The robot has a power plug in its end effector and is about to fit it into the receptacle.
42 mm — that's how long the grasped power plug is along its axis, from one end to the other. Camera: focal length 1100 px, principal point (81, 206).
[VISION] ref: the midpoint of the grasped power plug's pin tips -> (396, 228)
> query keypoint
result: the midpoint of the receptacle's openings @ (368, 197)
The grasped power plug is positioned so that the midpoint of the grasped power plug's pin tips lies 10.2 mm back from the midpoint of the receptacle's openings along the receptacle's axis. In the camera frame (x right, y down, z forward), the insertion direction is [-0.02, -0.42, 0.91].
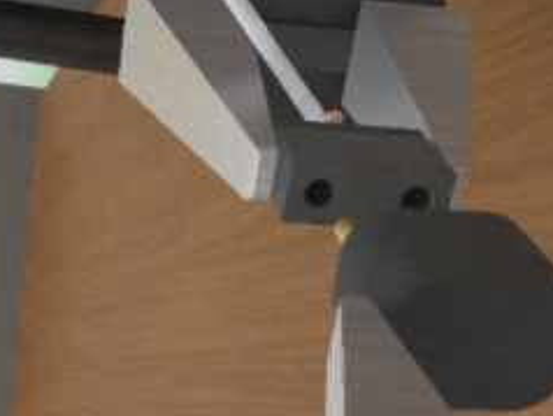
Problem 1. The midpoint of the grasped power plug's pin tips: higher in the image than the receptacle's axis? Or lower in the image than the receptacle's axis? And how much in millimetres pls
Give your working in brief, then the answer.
Leading end at (396, 228), receptacle at (368, 197)
Gap along the axis ≈ 10.2 mm
Pushed straight in, it lands at (380, 205)
Its miss has a component of 7.9 px down in the image
Scale that way ≈ 4.76 px/mm
Offset = 7.9 / 4.76 = 1.7 mm
Answer: Lower, 1.7 mm
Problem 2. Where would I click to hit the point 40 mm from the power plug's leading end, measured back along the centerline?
(474, 342)
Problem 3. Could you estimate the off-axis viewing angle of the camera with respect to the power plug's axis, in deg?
31°
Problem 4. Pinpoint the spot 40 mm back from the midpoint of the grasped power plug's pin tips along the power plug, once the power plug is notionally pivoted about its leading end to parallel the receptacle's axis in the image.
(471, 342)
